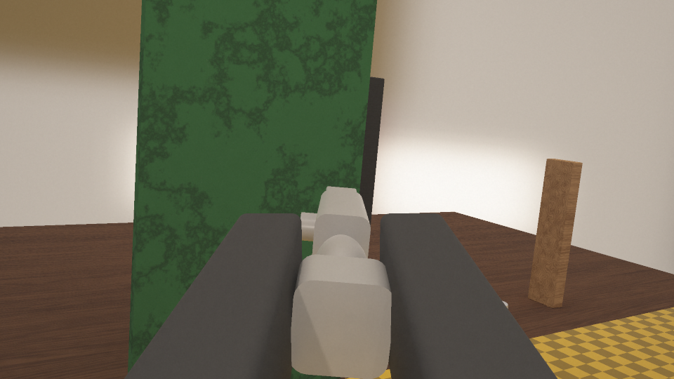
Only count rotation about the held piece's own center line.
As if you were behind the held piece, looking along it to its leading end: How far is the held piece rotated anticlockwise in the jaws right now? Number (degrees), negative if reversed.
-5
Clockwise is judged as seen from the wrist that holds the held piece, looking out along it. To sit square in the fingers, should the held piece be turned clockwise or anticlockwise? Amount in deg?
5 degrees anticlockwise
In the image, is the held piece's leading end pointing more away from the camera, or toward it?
Away
